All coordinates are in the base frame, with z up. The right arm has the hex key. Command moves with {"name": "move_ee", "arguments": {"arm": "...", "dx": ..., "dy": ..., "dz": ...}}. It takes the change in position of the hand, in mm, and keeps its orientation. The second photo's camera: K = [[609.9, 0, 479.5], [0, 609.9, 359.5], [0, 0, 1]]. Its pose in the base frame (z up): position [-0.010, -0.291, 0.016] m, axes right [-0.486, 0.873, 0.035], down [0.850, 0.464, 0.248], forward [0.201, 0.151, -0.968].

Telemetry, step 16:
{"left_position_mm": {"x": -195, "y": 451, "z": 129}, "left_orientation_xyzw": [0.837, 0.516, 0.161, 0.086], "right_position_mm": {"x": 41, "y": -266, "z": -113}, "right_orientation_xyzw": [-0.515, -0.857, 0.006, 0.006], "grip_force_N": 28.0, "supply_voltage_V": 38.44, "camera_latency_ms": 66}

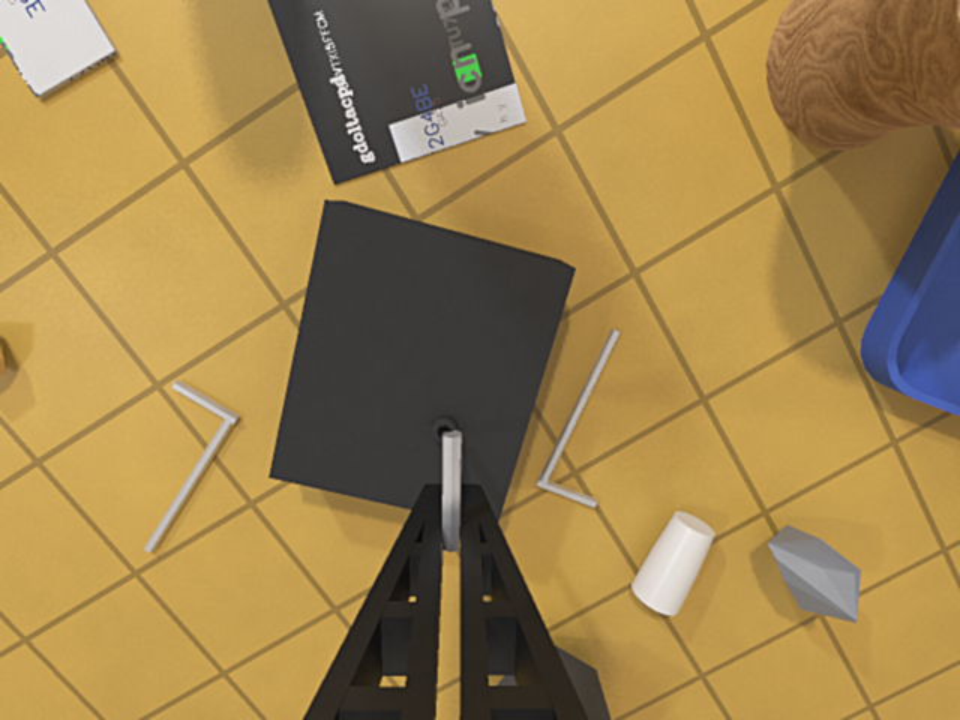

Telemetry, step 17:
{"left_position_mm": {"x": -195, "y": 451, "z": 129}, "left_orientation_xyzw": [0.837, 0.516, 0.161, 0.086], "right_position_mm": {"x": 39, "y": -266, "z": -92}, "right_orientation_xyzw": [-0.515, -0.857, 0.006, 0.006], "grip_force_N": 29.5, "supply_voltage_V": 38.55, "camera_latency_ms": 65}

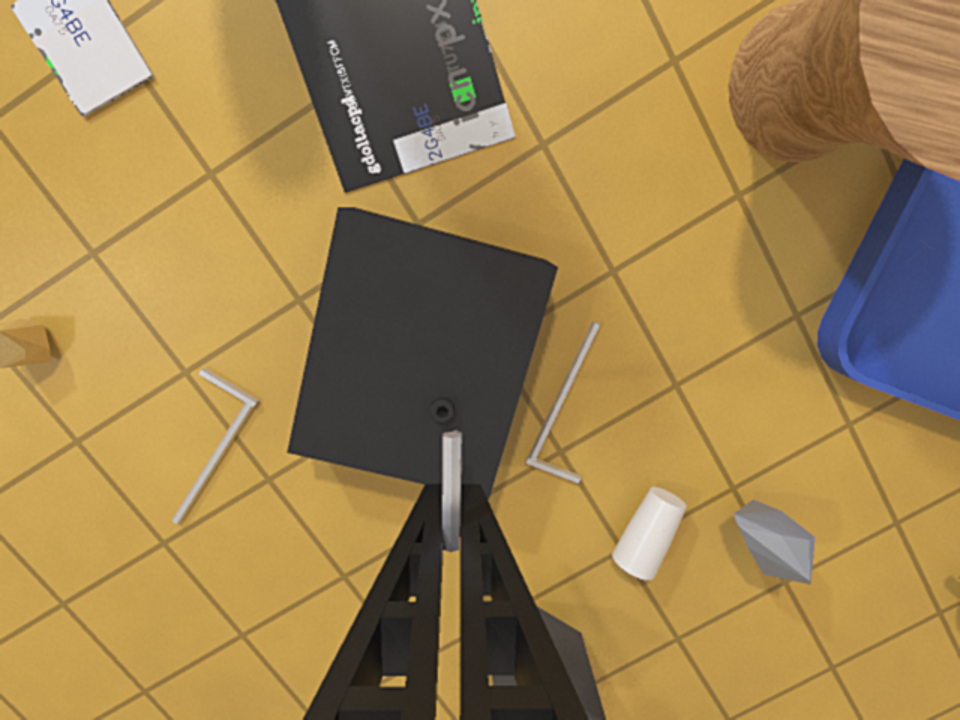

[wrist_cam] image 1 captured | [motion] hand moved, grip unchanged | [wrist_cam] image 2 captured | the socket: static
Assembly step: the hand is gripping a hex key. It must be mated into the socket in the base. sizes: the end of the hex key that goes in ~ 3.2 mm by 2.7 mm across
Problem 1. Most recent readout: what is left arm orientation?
[0.837, 0.516, 0.161, 0.086]

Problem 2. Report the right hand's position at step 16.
{"x": 41, "y": -266, "z": -113}

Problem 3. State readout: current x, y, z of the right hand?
{"x": 39, "y": -266, "z": -92}

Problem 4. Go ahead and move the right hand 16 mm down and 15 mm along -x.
{"name": "move_ee", "arguments": {"arm": "right", "dx": -15, "dy": 0, "dz": -16}}
